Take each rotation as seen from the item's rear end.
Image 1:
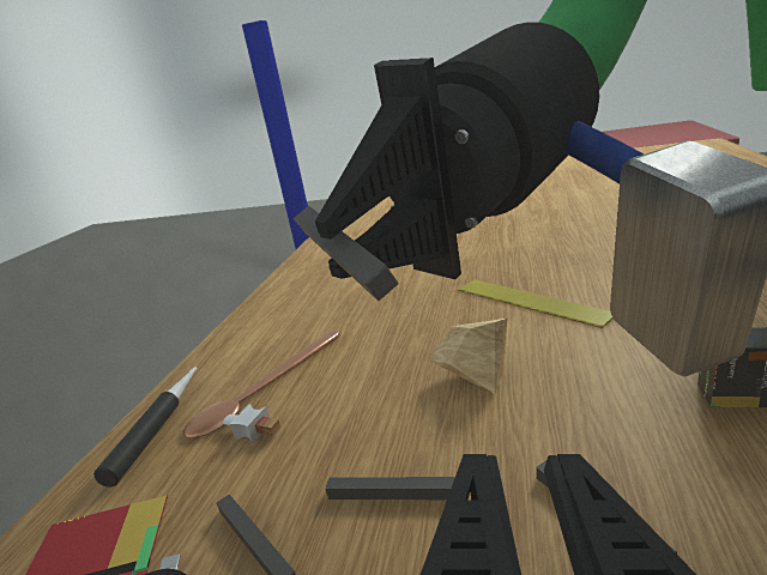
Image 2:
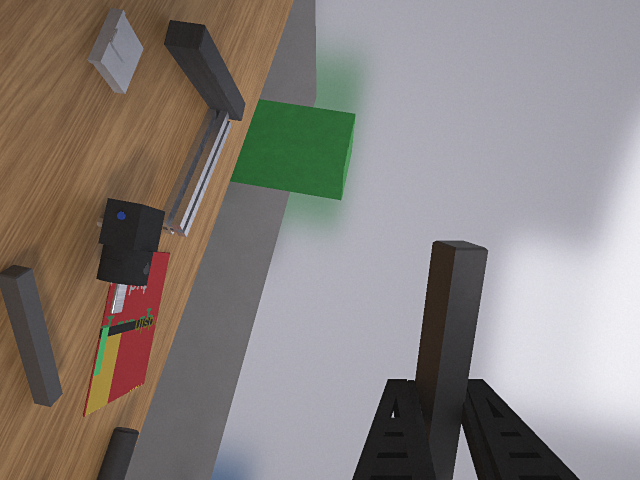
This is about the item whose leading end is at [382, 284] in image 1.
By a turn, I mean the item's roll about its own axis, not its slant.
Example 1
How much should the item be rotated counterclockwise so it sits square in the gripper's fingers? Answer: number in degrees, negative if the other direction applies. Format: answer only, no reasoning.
18
